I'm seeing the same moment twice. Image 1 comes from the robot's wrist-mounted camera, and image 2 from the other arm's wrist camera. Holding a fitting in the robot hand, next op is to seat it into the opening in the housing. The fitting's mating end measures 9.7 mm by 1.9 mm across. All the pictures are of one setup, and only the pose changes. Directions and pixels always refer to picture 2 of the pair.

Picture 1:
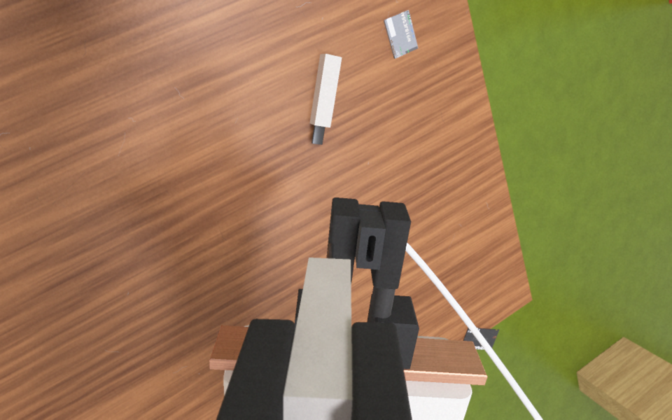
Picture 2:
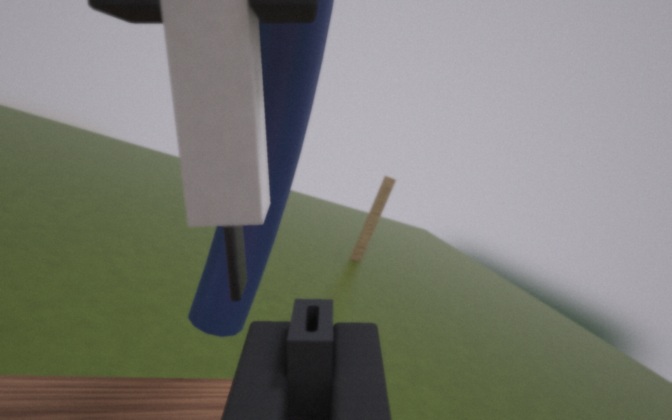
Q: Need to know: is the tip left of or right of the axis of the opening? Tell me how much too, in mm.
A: left, 14.2 mm
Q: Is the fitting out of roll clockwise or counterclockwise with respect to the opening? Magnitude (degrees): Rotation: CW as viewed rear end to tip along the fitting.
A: counterclockwise, 2.9°
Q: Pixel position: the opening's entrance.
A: (312, 317)
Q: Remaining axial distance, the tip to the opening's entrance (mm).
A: 6.2 mm

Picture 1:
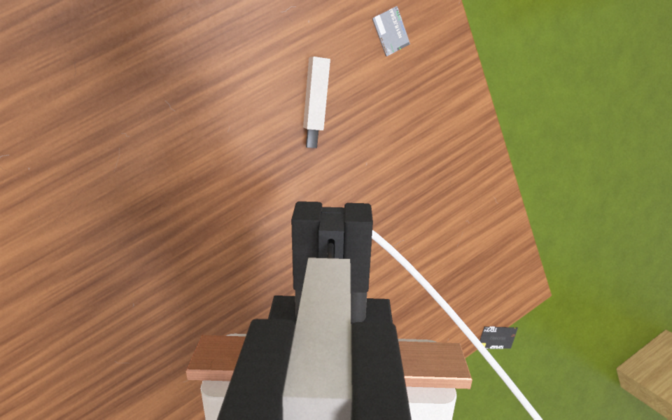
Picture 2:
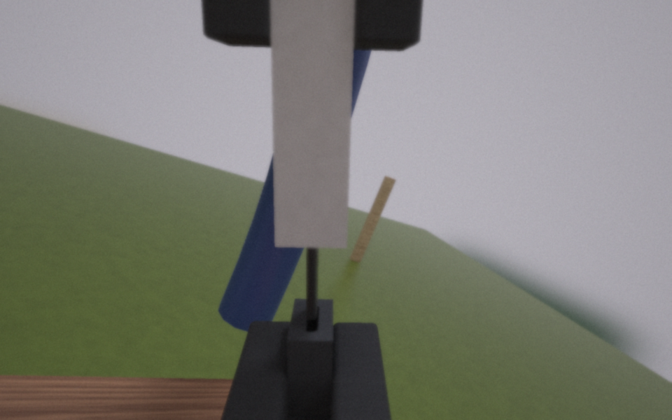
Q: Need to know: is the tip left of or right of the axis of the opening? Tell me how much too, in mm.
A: 0.0 mm
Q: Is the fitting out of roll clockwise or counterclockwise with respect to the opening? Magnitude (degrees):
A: 0.0°
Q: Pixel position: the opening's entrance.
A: (312, 317)
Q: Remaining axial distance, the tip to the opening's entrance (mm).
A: 2.3 mm

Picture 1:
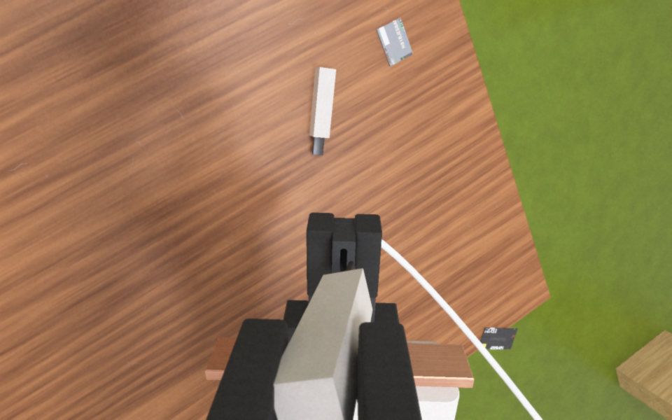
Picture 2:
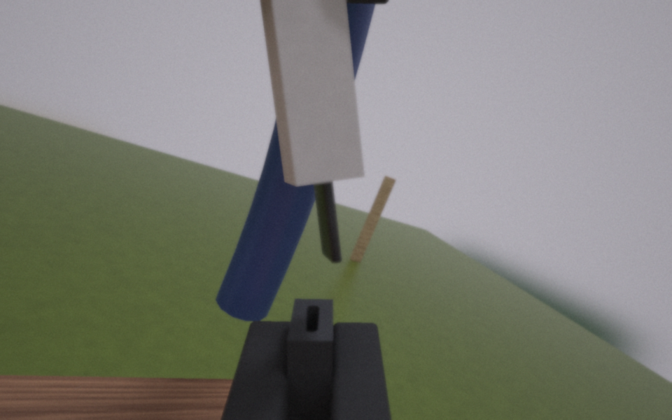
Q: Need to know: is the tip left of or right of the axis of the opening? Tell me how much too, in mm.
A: right, 3.7 mm
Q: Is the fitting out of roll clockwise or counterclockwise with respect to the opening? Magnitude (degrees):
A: counterclockwise, 15.4°
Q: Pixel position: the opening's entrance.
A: (312, 317)
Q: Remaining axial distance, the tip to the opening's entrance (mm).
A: 12.5 mm

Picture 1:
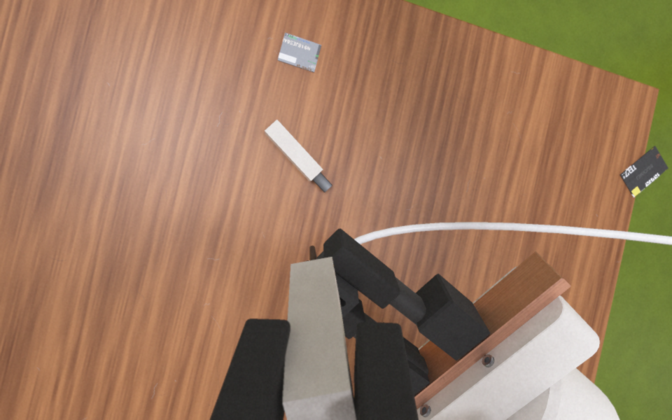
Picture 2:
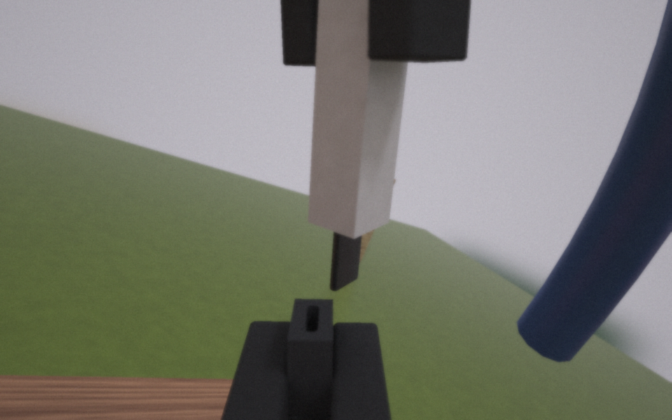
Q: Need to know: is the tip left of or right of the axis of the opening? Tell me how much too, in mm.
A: right, 6.8 mm
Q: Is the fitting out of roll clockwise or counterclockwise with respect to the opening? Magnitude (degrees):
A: clockwise, 38.2°
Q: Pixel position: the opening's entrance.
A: (312, 317)
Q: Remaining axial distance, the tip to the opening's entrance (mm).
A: 0.3 mm

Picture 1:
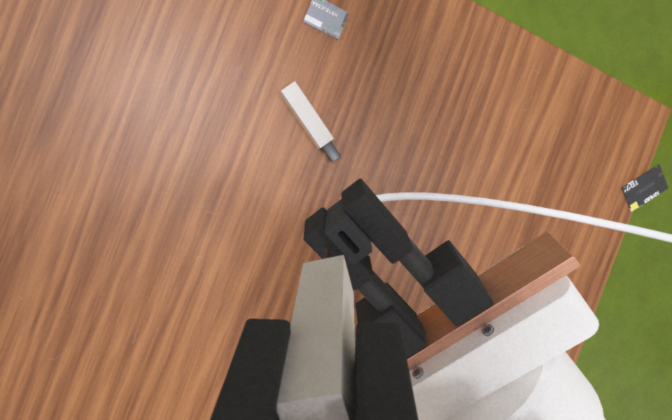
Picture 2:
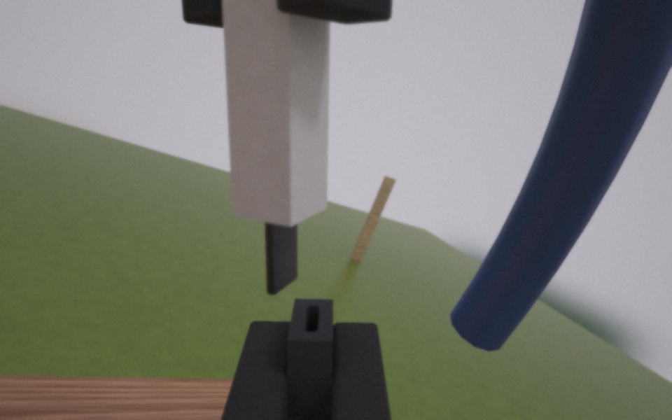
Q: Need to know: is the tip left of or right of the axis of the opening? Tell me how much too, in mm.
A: left, 5.9 mm
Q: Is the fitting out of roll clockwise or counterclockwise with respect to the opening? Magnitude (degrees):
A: clockwise, 26.0°
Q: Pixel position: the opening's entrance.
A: (312, 317)
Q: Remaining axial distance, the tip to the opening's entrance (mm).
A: 6.0 mm

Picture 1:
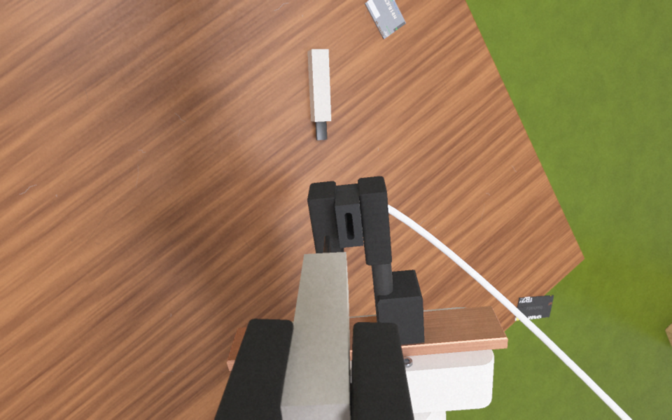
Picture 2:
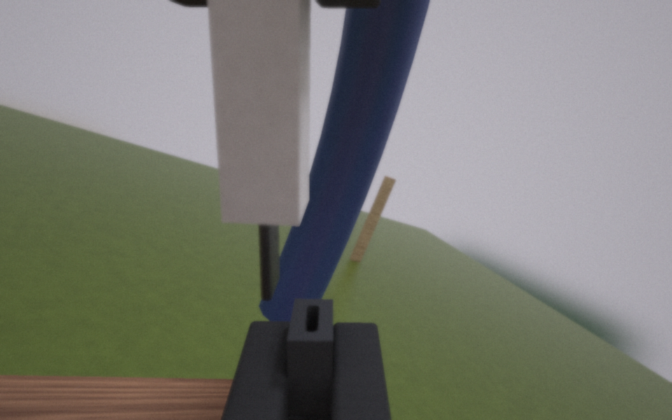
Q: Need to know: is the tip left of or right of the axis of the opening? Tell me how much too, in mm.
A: left, 8.0 mm
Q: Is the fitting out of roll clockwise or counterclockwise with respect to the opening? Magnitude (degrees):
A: clockwise, 3.3°
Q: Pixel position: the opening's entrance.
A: (312, 317)
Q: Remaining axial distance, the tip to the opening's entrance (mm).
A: 8.2 mm
